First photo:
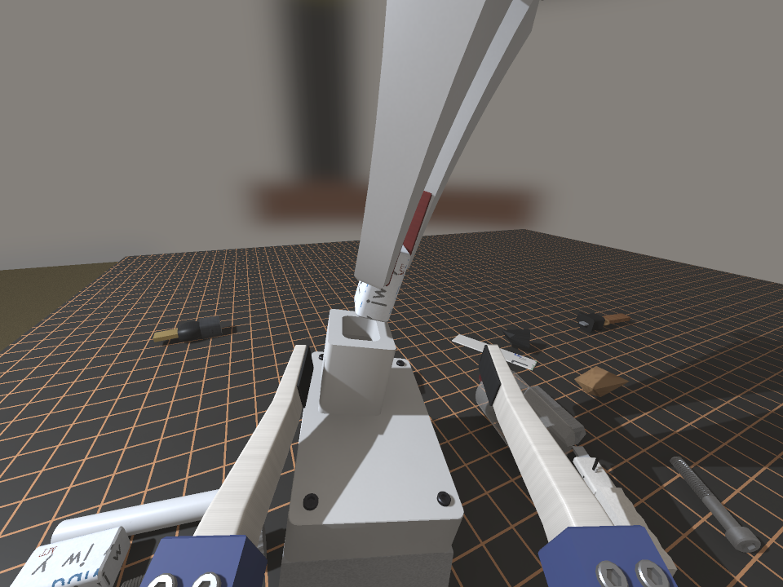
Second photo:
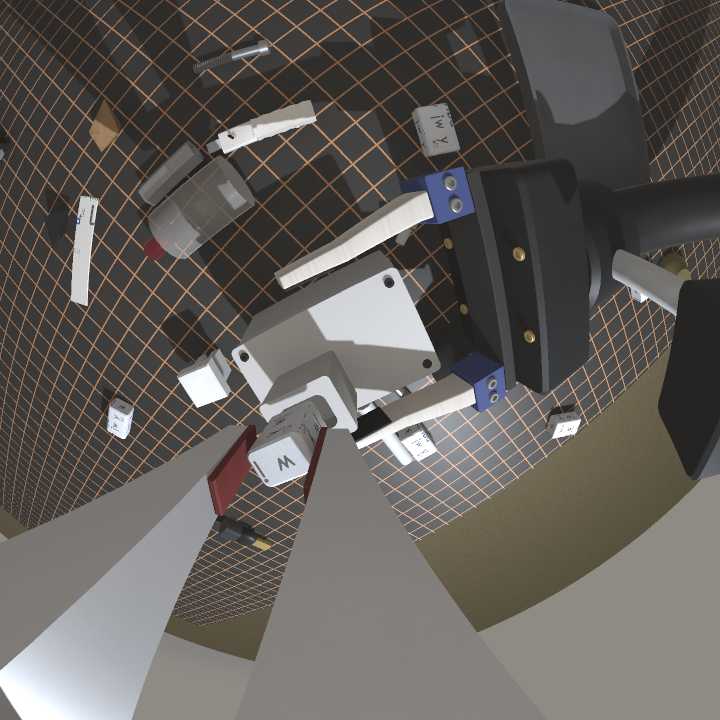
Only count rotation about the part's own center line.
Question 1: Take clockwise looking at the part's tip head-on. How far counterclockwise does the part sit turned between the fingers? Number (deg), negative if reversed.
-26

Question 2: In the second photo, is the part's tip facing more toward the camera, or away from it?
away

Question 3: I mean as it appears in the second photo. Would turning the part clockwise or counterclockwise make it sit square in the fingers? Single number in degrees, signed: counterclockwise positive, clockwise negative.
-26
